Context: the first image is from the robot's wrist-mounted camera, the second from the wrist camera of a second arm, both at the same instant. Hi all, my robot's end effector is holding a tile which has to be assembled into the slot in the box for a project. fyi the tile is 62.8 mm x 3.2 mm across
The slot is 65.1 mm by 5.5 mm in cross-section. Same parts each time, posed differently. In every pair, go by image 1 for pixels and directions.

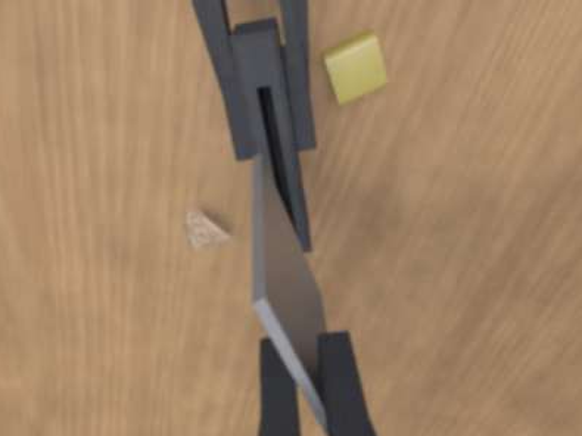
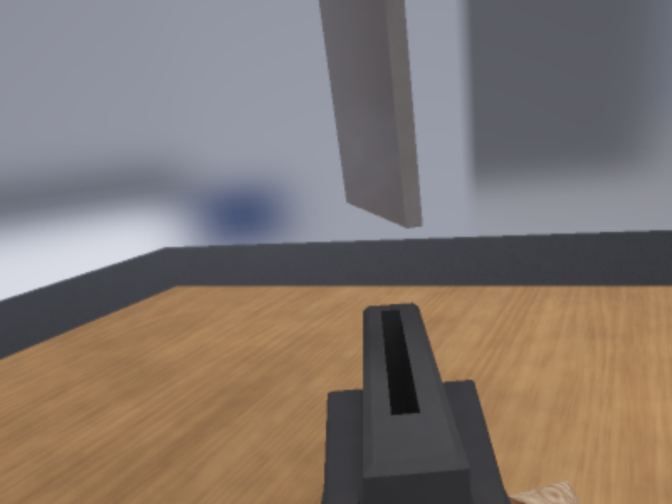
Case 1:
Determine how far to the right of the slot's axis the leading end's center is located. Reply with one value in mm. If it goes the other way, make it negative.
4.0

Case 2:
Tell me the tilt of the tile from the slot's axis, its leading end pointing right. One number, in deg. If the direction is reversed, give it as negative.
-2

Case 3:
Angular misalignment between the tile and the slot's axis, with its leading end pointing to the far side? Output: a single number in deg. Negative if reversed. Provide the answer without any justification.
-1

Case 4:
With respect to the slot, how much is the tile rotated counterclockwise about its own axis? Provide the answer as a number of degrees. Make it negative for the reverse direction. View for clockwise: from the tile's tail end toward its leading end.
12
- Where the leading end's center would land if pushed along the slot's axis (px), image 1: [289, 199]

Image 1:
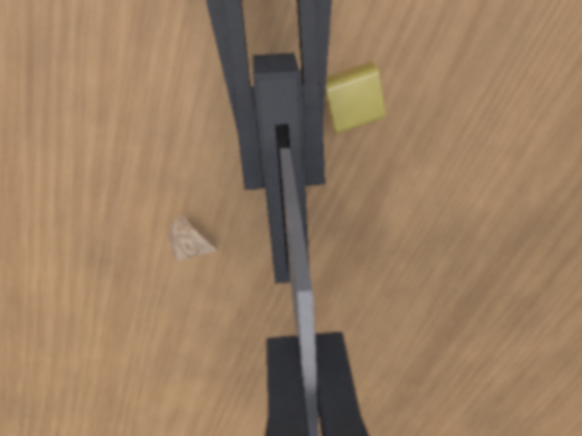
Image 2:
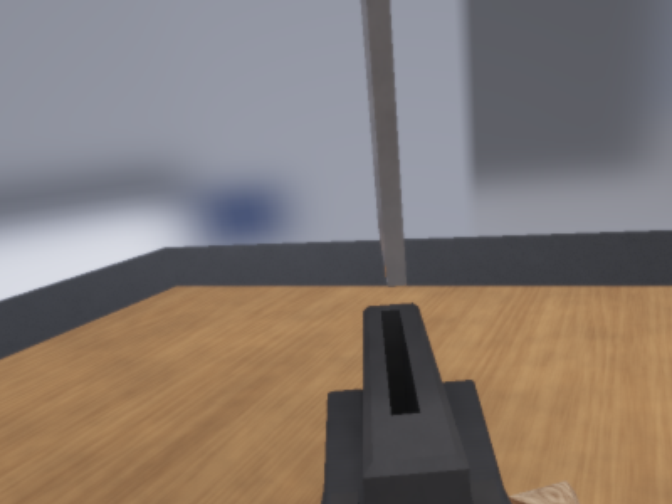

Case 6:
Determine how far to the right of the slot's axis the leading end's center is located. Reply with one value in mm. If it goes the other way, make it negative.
0.0

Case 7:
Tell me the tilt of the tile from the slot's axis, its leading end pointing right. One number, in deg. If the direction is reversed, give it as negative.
0

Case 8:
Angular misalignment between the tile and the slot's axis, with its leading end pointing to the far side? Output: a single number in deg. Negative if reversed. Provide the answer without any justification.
0

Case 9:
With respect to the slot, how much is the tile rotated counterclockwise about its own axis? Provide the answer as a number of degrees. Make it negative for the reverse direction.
0
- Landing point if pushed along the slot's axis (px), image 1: [287, 205]

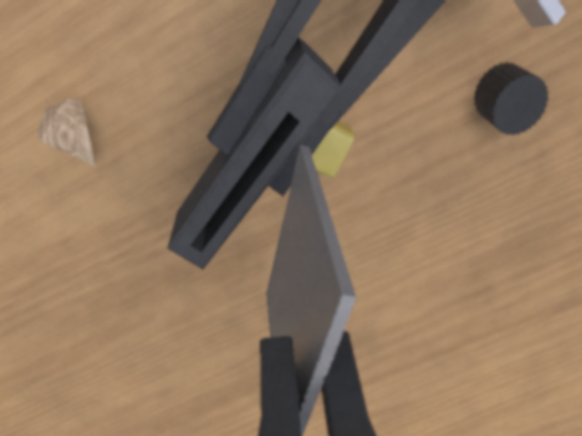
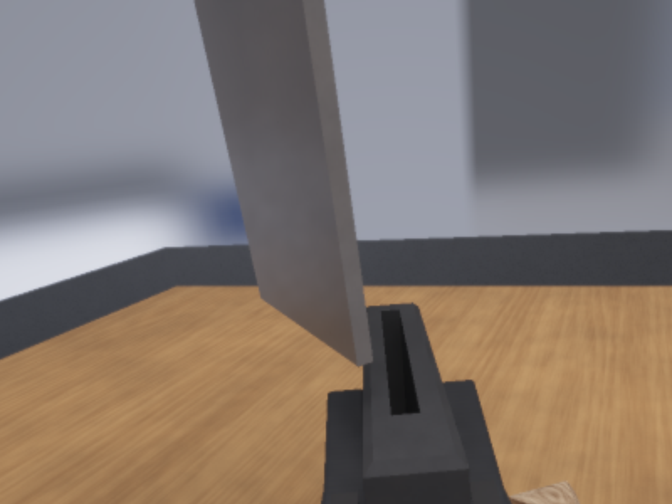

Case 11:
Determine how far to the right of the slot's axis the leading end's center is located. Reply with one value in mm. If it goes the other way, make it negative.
16.4

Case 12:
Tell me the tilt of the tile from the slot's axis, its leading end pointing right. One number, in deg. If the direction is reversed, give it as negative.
-2

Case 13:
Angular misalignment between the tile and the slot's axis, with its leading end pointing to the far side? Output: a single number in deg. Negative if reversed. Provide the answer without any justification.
-1

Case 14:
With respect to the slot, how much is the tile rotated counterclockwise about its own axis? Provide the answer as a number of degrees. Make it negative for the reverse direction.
26
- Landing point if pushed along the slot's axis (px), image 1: [284, 217]

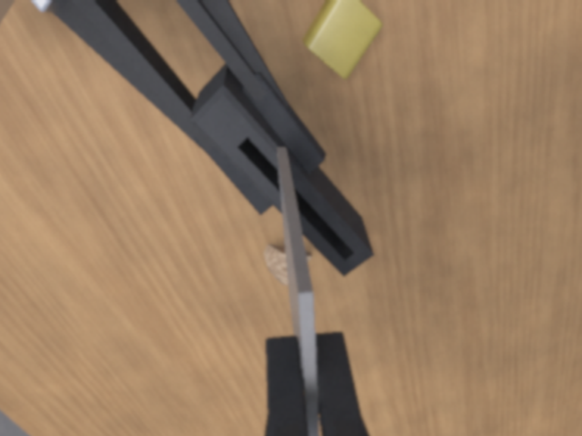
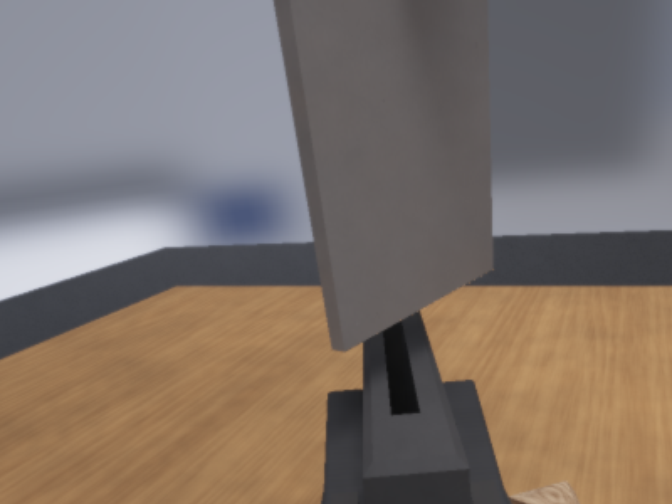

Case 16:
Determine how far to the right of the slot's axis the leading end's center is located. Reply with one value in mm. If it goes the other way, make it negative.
-6.4

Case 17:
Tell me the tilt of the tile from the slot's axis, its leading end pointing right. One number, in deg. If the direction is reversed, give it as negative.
-2

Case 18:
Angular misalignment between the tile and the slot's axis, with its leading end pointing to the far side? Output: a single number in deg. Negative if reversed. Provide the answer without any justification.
1

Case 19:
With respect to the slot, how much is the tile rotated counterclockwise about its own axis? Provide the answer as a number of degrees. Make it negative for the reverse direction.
-38
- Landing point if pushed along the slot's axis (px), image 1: [286, 216]

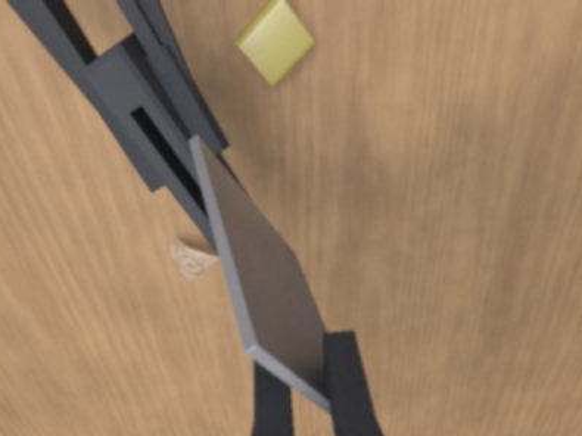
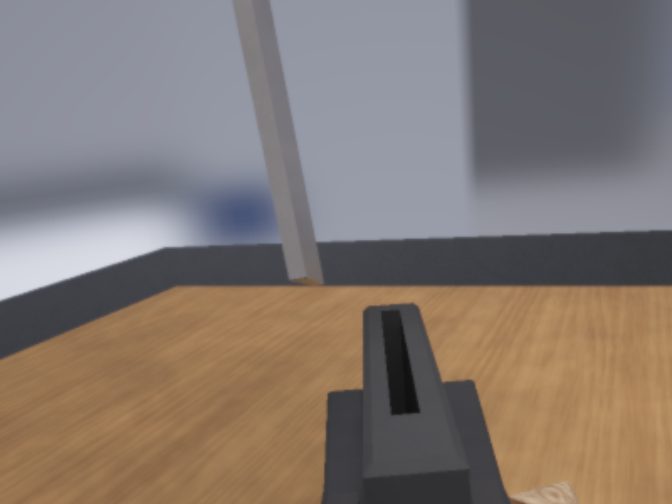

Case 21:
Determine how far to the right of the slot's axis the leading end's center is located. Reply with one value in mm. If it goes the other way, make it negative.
20.8

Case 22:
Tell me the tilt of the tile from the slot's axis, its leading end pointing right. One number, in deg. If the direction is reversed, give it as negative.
-14

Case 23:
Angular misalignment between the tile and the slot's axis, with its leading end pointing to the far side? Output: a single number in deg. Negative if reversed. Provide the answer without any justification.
-8

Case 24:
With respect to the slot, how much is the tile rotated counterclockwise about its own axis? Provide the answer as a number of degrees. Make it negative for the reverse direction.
3
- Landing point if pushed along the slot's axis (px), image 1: [249, 187]

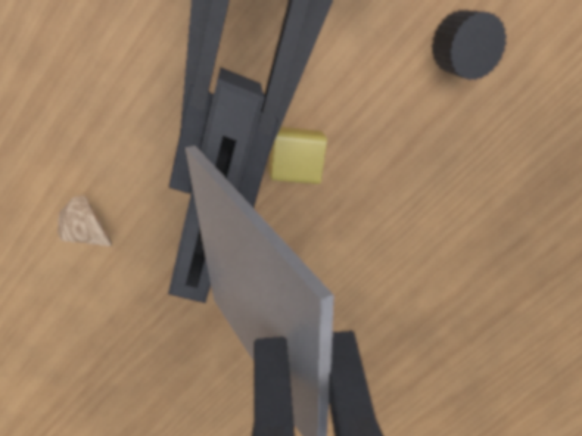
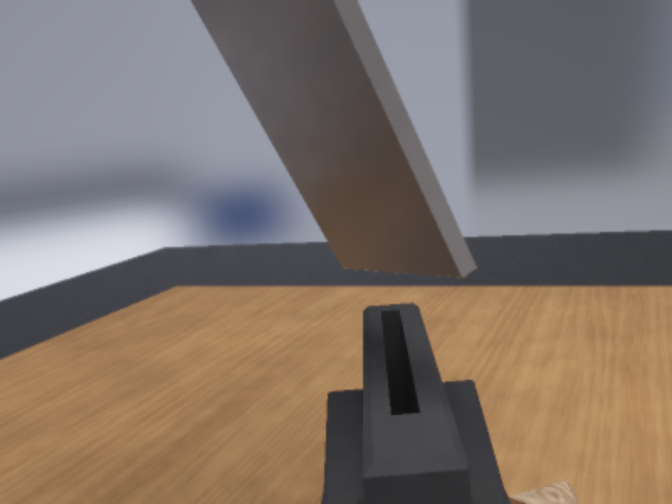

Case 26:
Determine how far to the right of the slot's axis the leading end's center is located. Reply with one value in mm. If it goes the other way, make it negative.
-0.6

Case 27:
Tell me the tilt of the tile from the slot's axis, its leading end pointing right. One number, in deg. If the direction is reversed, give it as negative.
-24

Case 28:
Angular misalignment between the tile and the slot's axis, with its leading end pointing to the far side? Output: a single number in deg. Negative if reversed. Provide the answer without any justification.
-2

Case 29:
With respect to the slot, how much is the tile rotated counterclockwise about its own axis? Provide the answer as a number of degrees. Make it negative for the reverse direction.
23
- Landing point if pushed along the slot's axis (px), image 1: [208, 212]
